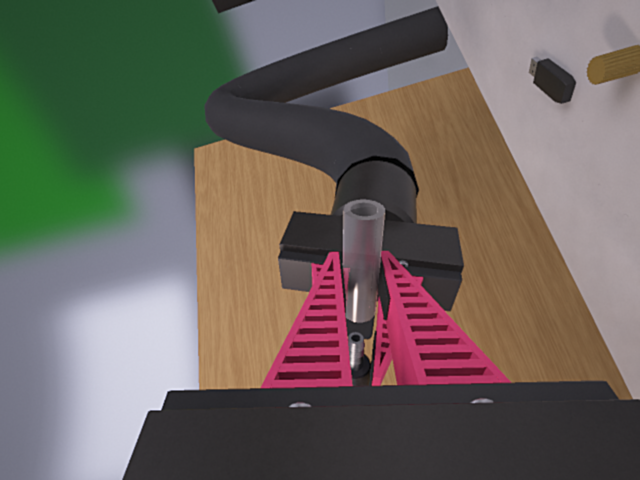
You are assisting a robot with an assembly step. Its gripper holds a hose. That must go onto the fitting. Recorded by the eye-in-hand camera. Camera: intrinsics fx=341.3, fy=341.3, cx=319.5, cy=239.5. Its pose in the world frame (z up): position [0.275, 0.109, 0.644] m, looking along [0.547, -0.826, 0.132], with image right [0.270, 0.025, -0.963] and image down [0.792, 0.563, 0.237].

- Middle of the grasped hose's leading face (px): (358, 310)
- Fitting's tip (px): (355, 338)
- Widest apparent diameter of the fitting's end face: 15 px
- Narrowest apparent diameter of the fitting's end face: 12 px
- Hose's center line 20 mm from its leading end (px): (361, 264)
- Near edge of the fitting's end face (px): (355, 344)
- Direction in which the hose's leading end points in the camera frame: [0.03, 0.82, 0.57]
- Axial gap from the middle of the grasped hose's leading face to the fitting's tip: 17.8 mm
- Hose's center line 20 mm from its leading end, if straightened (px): (361, 264)
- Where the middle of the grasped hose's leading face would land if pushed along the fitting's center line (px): (356, 343)
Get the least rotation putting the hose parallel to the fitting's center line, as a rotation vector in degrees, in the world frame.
[0, 0, 0]
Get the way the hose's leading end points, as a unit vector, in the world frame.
[0.97, 0.00, 0.24]
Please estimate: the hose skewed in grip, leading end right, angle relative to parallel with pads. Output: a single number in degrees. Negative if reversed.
0
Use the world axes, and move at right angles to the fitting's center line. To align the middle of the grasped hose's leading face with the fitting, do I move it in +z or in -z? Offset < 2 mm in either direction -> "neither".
neither
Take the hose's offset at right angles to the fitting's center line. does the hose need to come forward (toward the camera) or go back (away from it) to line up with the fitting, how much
back, 2.6 mm
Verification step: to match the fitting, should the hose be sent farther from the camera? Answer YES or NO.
YES
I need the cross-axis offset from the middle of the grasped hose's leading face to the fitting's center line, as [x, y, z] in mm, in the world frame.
[0.0, -2.7, 0.0]
